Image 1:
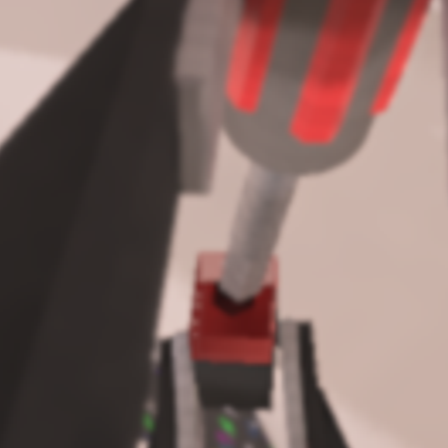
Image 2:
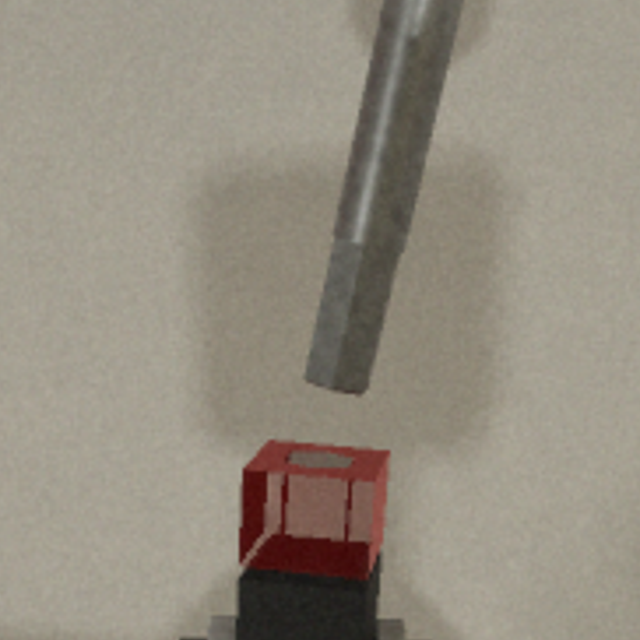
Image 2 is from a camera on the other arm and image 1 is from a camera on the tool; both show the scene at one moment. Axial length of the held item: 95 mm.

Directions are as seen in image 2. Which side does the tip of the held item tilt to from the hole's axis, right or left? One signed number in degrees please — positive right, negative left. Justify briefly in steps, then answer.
Tip at [335, 386]
20 mm back along its center line: [403, 89]
If it were straight, that would be at [354, 82]
The difference has a component of 48.8 px right
At about 15.22 px/mm, that's 48.8 / 15.22 = 3.2 mm
Its tail end leans asin(3.2 / 20) = 9° that way, so its tip points left
Answer: -9

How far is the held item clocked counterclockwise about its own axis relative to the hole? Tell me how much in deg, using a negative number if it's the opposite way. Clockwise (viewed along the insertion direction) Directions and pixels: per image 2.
0

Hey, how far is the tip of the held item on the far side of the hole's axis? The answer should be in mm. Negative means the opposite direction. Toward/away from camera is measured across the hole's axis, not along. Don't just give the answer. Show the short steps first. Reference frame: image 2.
Image 2: tip at [335, 386], hole at [319, 459]
Image 1: tip at [240, 280], hole at [233, 294]
Let g be the gap along the axis, d the offset away from image 2's camera, and s the offset to the right in image 2
s ≈ 0.9 mm
In image 2 it looks 5.2 mm out along the axis: 0.97 g + 0.23 d = 5.2
In image 1 it looks 1.4 mm out along the axis: 0.4 g + 0.92 d - 0.03 s = 1.4
Solving: g = 5.6 mm, d = -0.9 mm
Answer: -0.9

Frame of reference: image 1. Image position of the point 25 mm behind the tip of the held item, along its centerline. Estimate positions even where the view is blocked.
[275, 167]

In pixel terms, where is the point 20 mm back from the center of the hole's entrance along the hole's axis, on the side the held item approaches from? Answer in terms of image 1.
[228, 213]

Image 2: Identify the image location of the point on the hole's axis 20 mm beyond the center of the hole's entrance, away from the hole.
[336, 170]

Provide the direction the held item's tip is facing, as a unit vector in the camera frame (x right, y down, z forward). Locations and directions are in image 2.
[-0.22, 0.92, 0.34]

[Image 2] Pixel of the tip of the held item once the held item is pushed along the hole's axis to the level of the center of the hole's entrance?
[331, 463]

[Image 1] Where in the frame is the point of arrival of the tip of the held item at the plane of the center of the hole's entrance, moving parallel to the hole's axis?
[241, 300]
